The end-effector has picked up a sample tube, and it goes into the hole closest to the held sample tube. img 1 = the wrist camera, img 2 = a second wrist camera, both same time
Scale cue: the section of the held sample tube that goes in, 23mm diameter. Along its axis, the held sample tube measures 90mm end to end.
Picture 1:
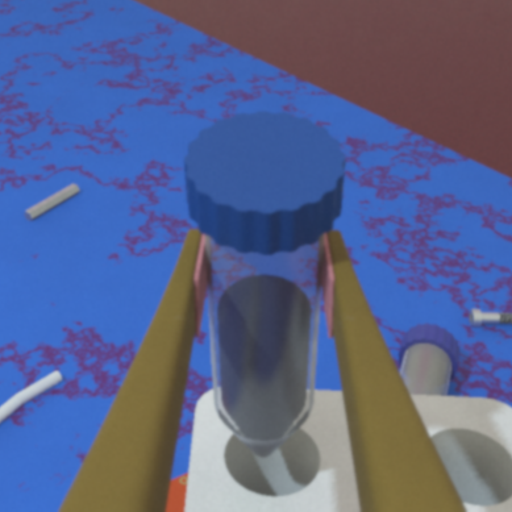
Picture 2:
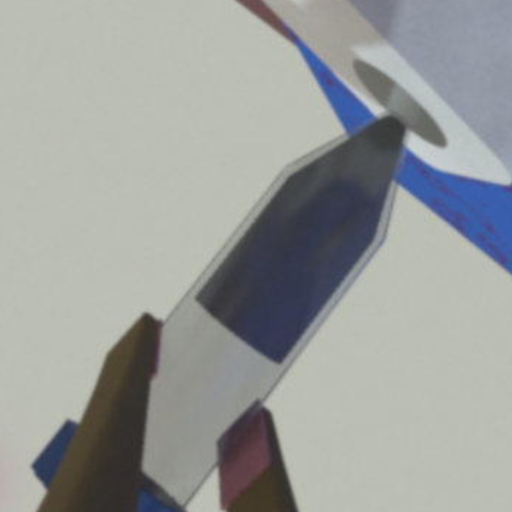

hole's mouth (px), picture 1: x=272, y=455
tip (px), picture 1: x=263, y=446
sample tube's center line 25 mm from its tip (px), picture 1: x=263, y=383
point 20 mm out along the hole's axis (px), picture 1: x=277, y=393
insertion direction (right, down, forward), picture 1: [-0.06, 0.91, 0.41]
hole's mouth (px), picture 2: x=398, y=104
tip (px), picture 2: x=398, y=120
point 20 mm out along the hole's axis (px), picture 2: x=324, y=182
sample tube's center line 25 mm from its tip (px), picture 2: x=319, y=223
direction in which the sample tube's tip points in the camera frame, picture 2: [0.61, -0.77, 0.15]
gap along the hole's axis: 2.0 mm
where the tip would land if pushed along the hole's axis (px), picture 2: x=405, y=112
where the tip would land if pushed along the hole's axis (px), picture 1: x=263, y=452
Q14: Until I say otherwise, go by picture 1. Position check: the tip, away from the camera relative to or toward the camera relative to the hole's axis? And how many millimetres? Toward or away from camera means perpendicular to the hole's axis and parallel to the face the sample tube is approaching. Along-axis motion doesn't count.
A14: away, 0.8 mm
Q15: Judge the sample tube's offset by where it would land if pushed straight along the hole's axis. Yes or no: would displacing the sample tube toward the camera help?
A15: Yes
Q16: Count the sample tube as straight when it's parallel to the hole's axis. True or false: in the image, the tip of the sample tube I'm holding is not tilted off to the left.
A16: True
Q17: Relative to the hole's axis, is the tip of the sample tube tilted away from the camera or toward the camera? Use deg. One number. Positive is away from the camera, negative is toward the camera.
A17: 12
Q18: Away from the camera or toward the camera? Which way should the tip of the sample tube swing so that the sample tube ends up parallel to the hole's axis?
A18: toward
